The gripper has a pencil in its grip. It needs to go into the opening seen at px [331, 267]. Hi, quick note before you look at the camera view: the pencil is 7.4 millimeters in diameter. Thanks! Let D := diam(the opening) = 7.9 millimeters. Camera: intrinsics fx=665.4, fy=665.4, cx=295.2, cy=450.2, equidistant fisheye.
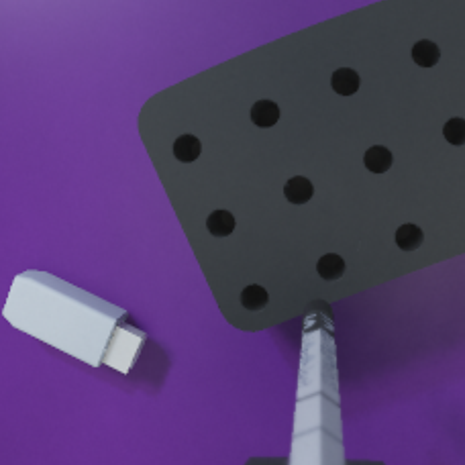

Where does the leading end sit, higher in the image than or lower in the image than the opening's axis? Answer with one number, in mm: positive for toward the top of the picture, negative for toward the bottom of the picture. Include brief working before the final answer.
Leading end at (318, 312), opening at (331, 267)
Gap along the axis ≈ 24.4 mm
Pushed straight in, it lands at (318, 293)
Its miss has a component of 26.6 px toward the bottom of the picture
Scale that way ≈ 3.41 px/mm
Offset = 26.6 / 3.41 = 7.8 mm
Answer: -7.8
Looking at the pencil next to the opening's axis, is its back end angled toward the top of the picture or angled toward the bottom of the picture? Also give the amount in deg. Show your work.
Leading end at (318, 312)
50 mm back along its center line: (317, 371)
If it were straight, that would be at (316, 373)
The difference has a component of 2.2 px toward the top of the picture
At about 5.25 px/mm, that's 2.2 / 5.25 = 0.4 mm
Its back end leans asin(0.4 / 50) = 0° that way
Answer: 0°
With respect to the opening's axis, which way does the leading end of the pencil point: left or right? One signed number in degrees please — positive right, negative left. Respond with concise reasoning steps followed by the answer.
Leading end at (318, 312)
50 mm back along its center line: (317, 371)
If it were straight, that would be at (316, 373)
The difference has a component of 0.9 px right
At about 5.53 px/mm, that's 0.9 / 5.53 = 0.2 mm
Its back end leans asin(0.2 / 50) = 0° that way
Answer: 0
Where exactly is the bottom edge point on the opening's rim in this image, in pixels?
(331, 281)
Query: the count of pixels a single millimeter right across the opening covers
3.5
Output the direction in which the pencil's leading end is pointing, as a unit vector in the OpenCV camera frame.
[0.03, -0.41, 0.91]
